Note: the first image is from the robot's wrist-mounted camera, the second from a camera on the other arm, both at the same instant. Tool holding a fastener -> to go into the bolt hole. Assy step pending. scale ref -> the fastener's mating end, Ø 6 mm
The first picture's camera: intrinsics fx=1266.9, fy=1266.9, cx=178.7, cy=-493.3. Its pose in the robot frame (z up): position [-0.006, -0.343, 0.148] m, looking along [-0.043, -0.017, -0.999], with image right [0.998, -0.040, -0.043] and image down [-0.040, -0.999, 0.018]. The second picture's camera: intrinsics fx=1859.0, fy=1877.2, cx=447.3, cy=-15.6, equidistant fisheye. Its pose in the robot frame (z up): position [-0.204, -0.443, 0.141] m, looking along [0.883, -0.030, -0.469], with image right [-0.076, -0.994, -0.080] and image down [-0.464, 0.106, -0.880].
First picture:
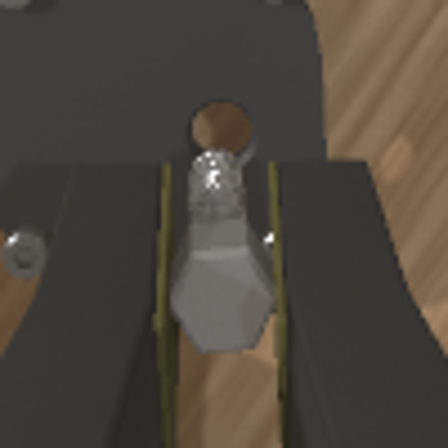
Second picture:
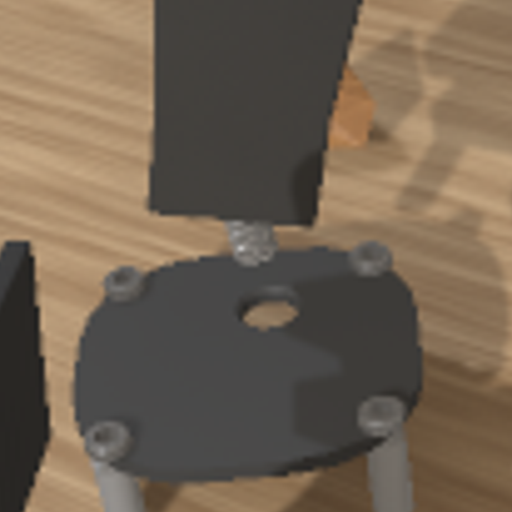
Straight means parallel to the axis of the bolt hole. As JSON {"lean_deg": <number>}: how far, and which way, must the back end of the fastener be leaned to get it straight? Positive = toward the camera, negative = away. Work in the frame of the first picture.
{"lean_deg": -5}
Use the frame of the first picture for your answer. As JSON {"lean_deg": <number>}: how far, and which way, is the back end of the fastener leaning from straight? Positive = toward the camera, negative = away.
{"lean_deg": 5}
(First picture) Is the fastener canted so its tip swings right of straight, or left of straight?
Left
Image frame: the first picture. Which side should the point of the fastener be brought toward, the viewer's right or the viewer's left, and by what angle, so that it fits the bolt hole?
The viewer's right, 2°
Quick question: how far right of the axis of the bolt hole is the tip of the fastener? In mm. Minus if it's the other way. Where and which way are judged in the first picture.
-0.6
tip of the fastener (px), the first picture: [216, 174]
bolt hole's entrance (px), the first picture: [222, 135]
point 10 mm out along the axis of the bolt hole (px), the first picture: [221, 180]
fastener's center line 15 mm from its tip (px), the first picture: [219, 241]
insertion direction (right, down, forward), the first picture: [0.04, -0.02, 1.00]
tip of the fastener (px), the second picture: [256, 251]
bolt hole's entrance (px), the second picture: [268, 306]
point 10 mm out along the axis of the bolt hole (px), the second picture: [258, 244]
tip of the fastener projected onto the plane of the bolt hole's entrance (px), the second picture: [266, 309]
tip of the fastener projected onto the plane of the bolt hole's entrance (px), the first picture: [217, 132]
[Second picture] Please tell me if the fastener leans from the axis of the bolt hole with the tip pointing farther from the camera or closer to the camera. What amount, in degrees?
Unclear from this view: somewhere between 27° closer and 5° farther. A closer look or another angle would help.
